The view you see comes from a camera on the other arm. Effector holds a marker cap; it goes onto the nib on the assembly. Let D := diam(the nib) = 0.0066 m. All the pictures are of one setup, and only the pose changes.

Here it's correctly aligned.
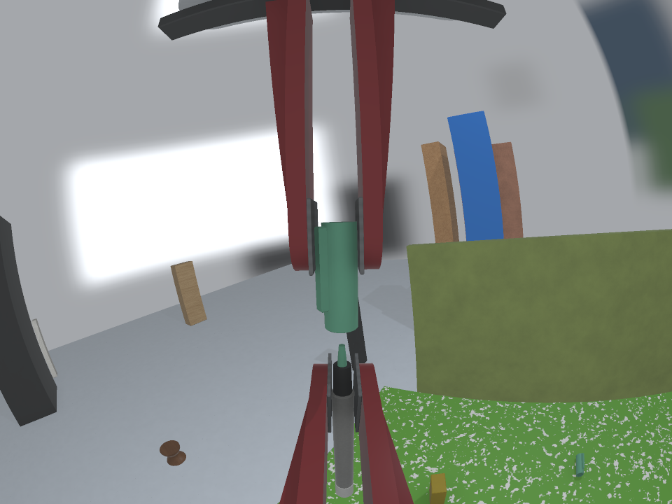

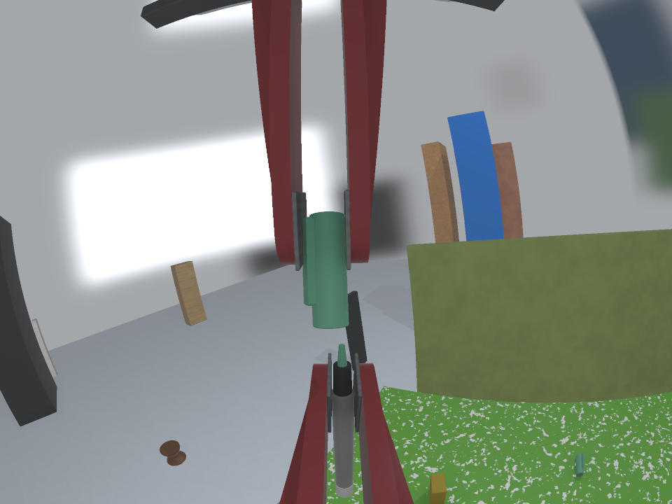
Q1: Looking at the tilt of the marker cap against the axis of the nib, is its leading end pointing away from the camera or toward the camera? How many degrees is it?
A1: Toward, 13 deg
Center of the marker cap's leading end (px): (330, 325)
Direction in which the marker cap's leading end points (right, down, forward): [0.04, 0.99, -0.10]

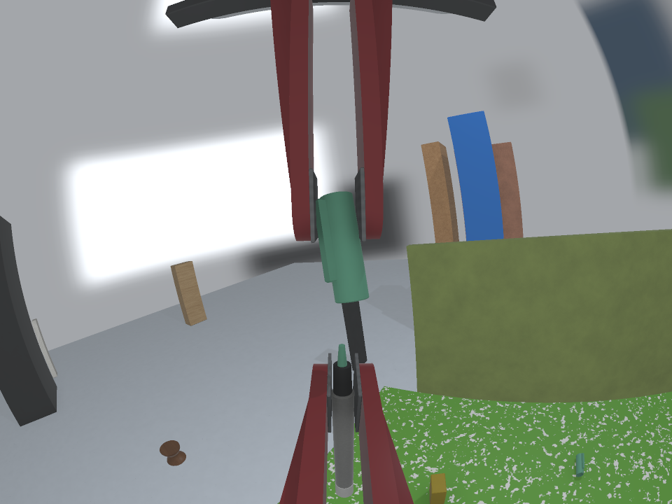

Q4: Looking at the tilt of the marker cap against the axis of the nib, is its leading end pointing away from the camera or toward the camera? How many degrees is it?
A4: Toward, 12 deg
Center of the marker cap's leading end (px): (352, 300)
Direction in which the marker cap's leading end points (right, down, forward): [0.15, 0.98, -0.08]

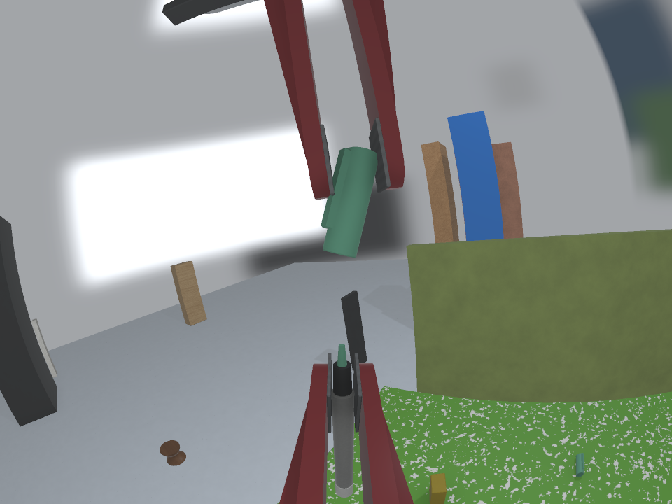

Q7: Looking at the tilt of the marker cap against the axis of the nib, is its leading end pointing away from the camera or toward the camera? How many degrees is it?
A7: Toward, 6 deg
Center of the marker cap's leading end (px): (339, 253)
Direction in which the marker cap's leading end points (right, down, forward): [-0.23, 0.97, 0.02]

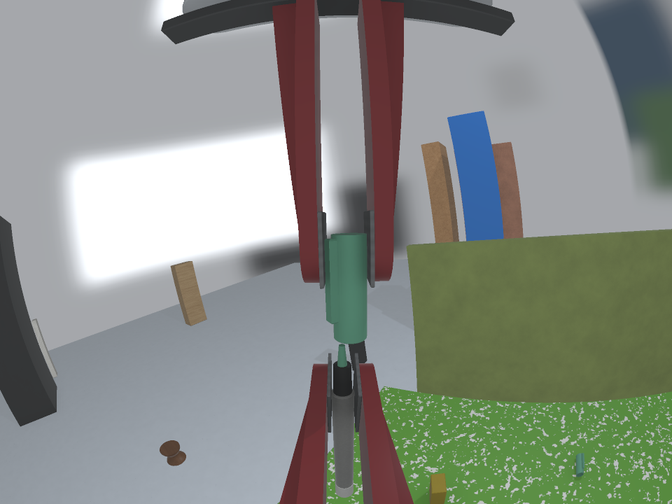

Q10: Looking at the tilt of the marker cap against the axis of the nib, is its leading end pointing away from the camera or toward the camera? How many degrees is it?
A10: 0 deg
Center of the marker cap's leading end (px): (350, 337)
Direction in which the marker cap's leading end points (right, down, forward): [0.03, 0.99, 0.13]

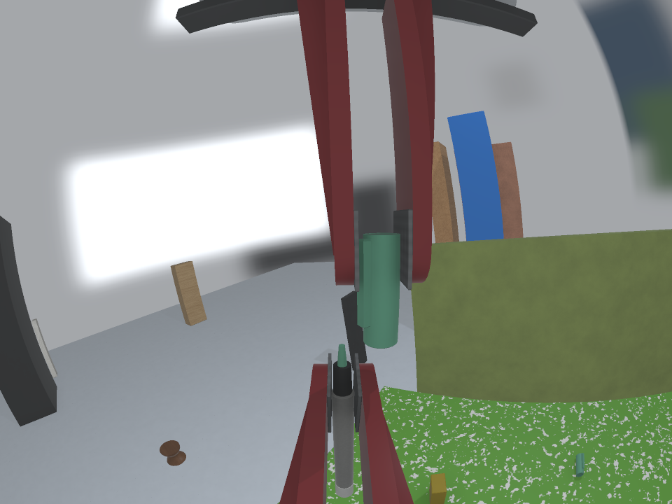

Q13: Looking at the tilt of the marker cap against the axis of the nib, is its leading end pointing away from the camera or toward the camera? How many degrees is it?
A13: 0 deg
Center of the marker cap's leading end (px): (380, 341)
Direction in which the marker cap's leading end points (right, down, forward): [0.03, 0.99, 0.13]

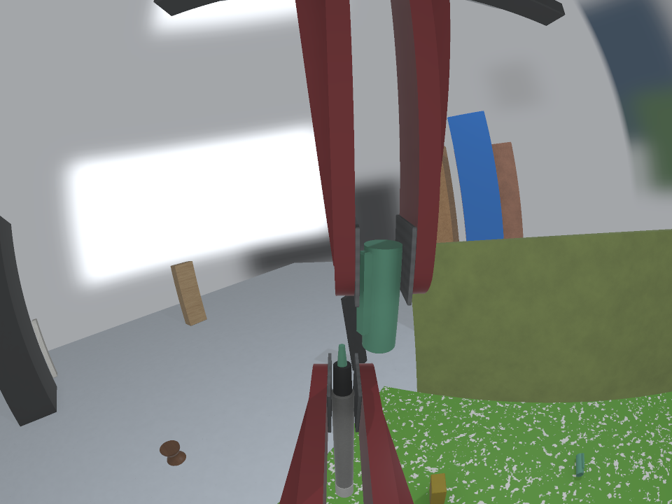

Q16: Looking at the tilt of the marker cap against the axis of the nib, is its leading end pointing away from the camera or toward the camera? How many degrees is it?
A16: Away, 9 deg
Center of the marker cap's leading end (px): (378, 344)
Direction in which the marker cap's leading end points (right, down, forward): [0.02, 0.96, 0.28]

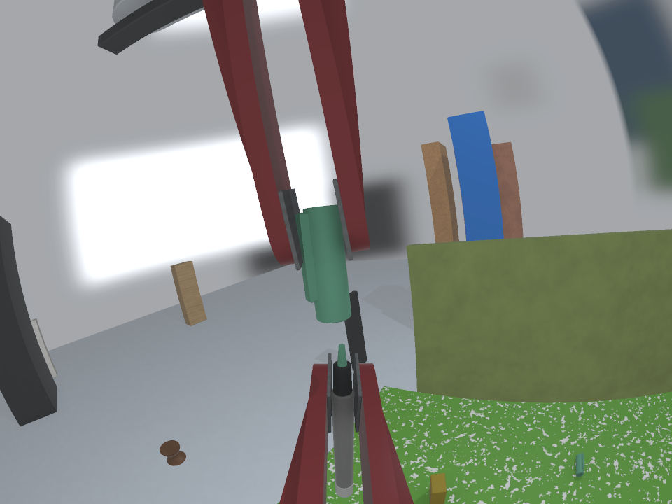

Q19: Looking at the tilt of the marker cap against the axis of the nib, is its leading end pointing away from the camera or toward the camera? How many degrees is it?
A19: 0 deg
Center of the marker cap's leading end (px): (334, 317)
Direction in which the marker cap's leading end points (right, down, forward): [0.11, 0.99, 0.13]
